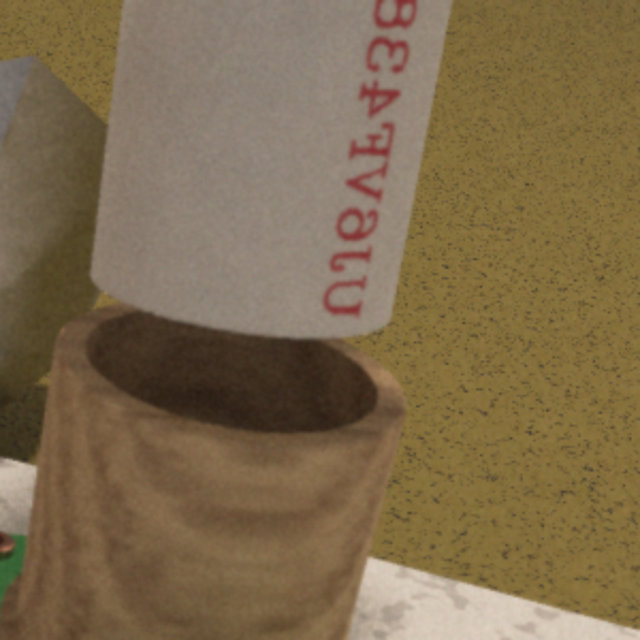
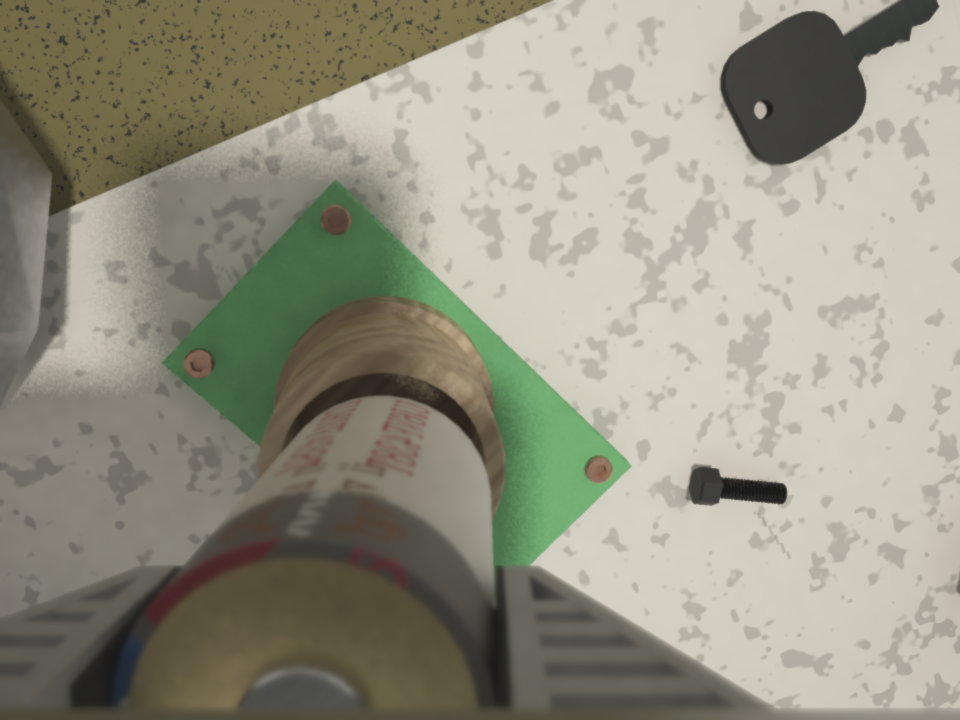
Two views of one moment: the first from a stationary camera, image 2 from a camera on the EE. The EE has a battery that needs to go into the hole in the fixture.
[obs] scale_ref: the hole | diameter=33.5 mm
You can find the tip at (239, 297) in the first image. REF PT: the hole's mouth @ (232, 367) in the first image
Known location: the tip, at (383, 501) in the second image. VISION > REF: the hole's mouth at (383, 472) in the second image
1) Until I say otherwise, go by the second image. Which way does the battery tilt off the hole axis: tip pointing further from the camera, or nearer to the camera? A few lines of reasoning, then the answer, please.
If it were straight, the battery would be seen about 22° from end-on
It's seen about 19° from end-on
Its back end leans 22 - 19 = 3° nearer to the camera, so its tip points further from the camera
=> Further

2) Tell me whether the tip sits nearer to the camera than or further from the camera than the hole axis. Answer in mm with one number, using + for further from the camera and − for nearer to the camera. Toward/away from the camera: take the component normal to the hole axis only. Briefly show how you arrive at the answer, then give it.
The second image: tip at (383, 501), hole at (383, 472)
The first image: tip at (239, 297), hole at (232, 367)
Let g be the gap along the axis, d the offset away from the second image's camera, and s the offset to the right in the second image
s ≈ 0.1 mm
In the second image it looks 4.3 mm out along the axis: 0.35 g + 0.94 d = 4.3
In the first image it looks 7.6 mm out along the axis: 0.93 g - 0.31 d - 0.21 s = 7.6
Solving: g = 8.6 mm, d = 1.4 mm
=> 1.4
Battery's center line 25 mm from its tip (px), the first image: (277, 59)
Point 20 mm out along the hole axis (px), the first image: (267, 194)
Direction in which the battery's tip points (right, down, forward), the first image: [-0.13, 0.90, 0.41]
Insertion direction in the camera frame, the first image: [-0.16, 0.84, 0.52]
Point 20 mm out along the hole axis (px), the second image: (381, 522)
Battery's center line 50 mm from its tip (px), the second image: (326, 662)
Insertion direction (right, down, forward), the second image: [-0.10, -0.22, 0.97]
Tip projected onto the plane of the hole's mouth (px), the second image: (383, 480)
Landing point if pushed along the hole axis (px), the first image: (225, 370)
